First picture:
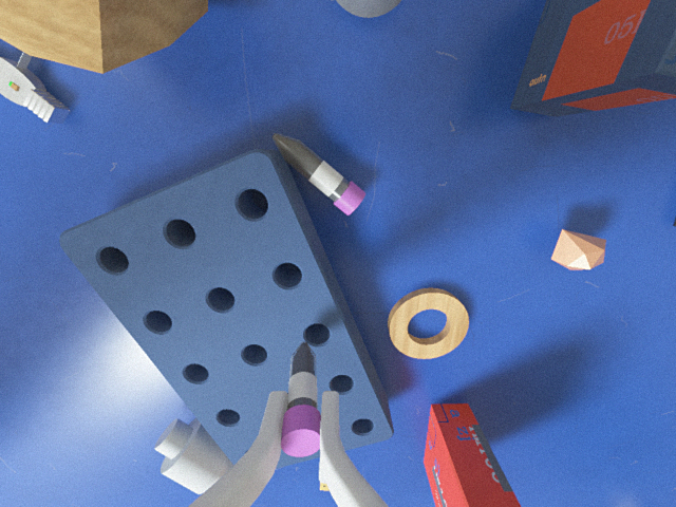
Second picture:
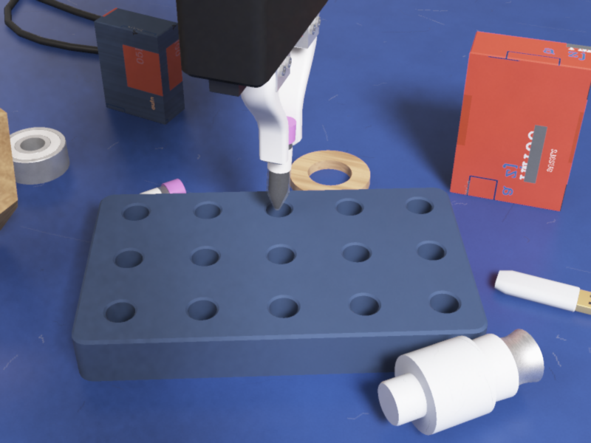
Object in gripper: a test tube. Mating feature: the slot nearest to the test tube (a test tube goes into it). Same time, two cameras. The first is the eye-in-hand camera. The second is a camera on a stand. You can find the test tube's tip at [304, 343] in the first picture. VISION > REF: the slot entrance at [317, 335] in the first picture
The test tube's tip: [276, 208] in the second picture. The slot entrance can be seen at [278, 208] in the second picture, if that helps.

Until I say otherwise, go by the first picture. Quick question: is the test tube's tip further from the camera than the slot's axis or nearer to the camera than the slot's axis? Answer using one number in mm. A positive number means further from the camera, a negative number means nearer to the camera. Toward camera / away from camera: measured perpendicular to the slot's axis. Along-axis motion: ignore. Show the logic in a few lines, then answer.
The first picture: tip at [304, 343], slot at [317, 335]
The second picture: tip at [276, 208], slot at [278, 208]
Let g be the gap along the axis, d the offset away from the first picture's camera, and s the offset to the right in the first picture
s ≈ -6.3 mm
In the first picture it looks 4.6 mm out along the axis: 0.61 g + 0.79 d + 0.03 s = 4.6
In the second picture it looks -0.3 mm out along the axis: 0.8 g - 0.28 d + 0.53 s = -0.3
Solving: g = 4.7 mm, d = 2.5 mm
Answer: 2.5
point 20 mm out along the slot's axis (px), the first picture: [314, 363]
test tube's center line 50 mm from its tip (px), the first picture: [301, 443]
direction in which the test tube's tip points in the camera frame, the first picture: [-0.10, -0.38, 0.92]
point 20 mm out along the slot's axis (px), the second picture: [278, 177]
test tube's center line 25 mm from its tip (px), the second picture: [279, 166]
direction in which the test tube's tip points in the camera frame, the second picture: [-0.06, 0.84, 0.54]
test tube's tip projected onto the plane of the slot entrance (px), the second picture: [276, 216]
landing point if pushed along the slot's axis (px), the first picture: [305, 337]
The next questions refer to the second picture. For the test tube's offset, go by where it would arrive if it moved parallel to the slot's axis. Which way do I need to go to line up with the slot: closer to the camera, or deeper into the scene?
Deeper into the scene.
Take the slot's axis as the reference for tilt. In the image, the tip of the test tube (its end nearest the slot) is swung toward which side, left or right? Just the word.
left
